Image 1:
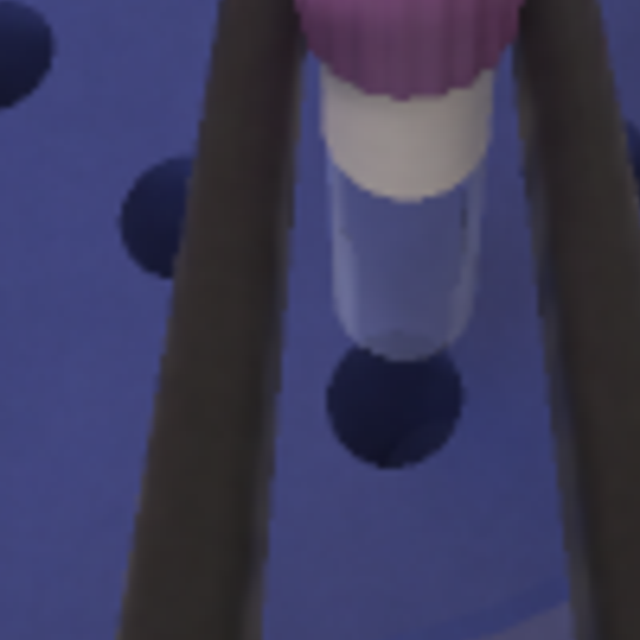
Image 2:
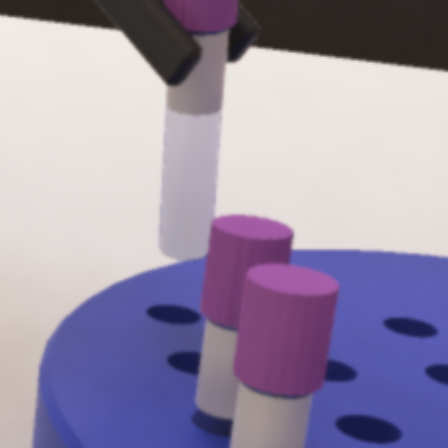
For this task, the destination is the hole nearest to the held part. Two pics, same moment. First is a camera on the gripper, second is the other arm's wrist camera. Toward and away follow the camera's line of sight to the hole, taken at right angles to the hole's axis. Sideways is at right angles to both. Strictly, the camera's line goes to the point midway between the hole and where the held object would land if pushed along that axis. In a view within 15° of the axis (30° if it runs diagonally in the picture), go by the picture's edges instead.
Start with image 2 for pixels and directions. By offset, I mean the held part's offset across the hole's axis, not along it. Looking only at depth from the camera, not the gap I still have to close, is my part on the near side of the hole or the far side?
It's on the near side.
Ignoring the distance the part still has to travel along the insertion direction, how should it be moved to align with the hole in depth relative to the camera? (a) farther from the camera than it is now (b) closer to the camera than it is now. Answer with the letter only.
a
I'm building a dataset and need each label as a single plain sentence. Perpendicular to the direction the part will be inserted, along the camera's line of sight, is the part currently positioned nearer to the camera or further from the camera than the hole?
It is positioned nearer to the camera.
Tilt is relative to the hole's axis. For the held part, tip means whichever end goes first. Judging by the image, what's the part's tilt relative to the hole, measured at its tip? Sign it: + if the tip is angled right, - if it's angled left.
3°
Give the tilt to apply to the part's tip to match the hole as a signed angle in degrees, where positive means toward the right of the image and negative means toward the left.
-3°
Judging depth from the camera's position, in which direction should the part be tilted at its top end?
Away from the camera's position
